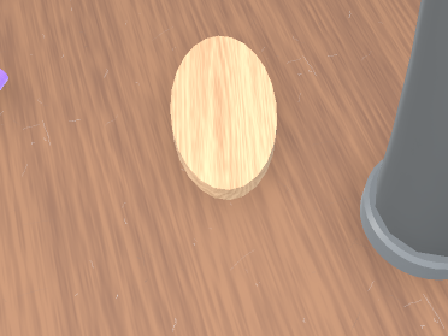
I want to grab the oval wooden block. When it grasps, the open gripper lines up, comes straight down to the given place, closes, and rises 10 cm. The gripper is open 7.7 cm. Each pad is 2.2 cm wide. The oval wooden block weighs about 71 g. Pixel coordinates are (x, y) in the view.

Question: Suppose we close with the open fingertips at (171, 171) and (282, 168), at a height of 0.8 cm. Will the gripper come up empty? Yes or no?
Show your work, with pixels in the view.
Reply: Way in: clear.
The fingers overlap it by 0.6 cm from their tips.
Width at the pads: 6.2 cm
Once gripped, the pads press on it about 25° from head-on.
Weight: about 71 g
Center of mass: (223, 112), 4.9 cm horizontally from the middle of where it's gripped
The pads can hold that.
Answer: No
